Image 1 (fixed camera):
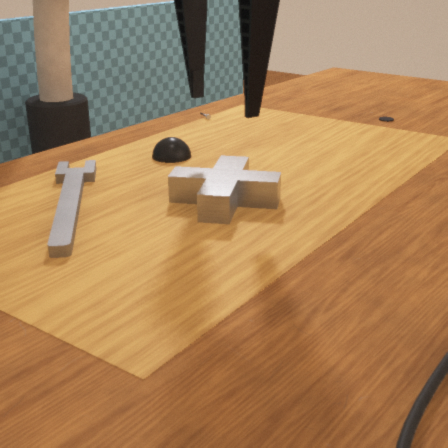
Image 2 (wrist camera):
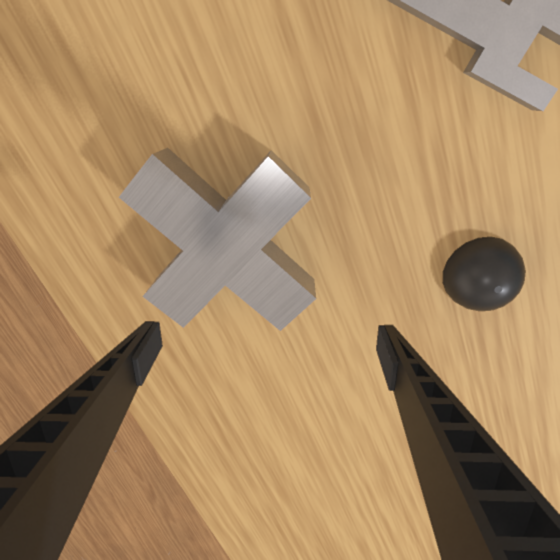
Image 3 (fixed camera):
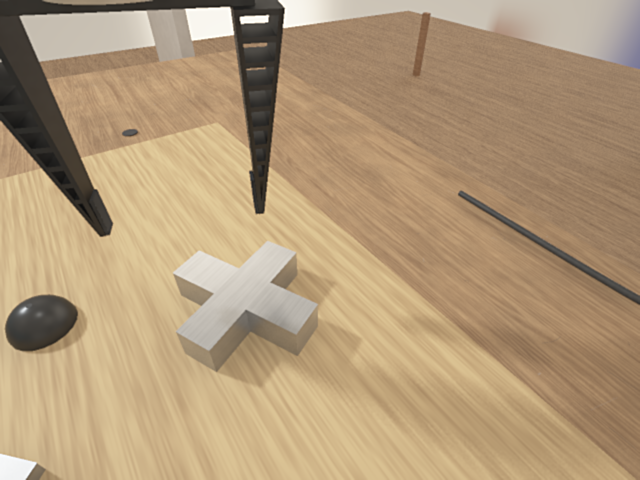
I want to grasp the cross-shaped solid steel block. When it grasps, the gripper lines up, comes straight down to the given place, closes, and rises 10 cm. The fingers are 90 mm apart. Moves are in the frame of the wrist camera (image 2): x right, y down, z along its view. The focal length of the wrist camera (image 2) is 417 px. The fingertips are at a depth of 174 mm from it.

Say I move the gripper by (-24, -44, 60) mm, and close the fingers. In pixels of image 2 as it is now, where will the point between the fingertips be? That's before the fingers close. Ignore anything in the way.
(228, 243)

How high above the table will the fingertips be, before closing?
13 mm

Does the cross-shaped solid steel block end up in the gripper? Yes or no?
Yes

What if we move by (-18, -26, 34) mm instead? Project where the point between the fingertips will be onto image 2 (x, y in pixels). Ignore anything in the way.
(234, 274)

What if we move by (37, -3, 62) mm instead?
(336, 315)

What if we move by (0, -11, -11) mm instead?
(267, 310)

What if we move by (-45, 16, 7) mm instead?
(165, 369)

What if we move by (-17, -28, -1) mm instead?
(228, 269)

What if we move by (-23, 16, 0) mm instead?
(214, 373)

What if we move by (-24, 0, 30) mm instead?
(221, 327)

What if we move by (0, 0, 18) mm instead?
(269, 330)
